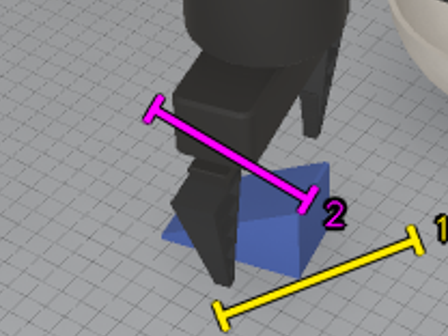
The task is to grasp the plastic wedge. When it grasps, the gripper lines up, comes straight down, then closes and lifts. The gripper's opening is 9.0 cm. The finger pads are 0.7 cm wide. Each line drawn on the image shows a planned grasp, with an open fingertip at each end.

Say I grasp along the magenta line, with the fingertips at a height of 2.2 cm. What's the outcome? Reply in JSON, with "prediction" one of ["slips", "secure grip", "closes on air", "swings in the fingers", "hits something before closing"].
{"prediction": "hits something before closing"}
